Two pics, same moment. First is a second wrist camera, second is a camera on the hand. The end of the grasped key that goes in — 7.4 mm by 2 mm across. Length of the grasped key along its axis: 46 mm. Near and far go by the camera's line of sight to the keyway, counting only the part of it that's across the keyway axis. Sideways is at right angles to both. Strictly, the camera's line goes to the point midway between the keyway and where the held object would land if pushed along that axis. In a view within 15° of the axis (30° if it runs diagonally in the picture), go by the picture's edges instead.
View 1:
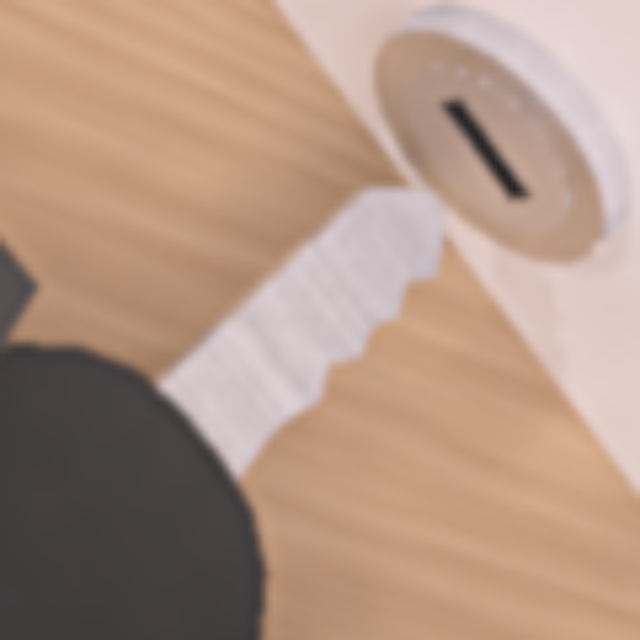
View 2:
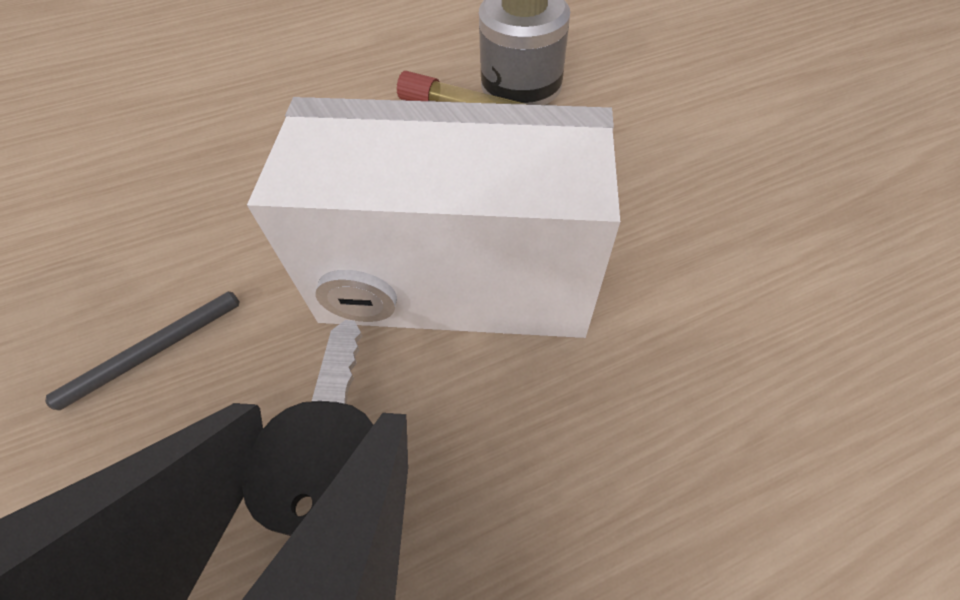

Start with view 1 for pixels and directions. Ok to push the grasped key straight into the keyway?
Yes. It's lined up and straight, so guide it straight in.
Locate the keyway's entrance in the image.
x=486, y=149
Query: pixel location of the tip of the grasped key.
x=428, y=206
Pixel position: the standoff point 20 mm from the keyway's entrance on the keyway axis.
x=265, y=363
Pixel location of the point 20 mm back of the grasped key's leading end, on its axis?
x=194, y=433
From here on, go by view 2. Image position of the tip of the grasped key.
x=350, y=322
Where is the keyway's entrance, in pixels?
x=355, y=302
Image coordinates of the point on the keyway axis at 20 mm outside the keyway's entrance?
x=336, y=378
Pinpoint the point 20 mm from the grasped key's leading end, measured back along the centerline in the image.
x=330, y=403
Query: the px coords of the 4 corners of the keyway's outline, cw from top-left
x=337, y=298, x=370, y=300, x=373, y=306, x=340, y=304
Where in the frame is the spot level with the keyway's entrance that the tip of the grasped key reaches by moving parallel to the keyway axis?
x=355, y=302
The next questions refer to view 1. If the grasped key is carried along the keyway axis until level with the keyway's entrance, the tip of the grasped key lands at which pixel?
x=486, y=150
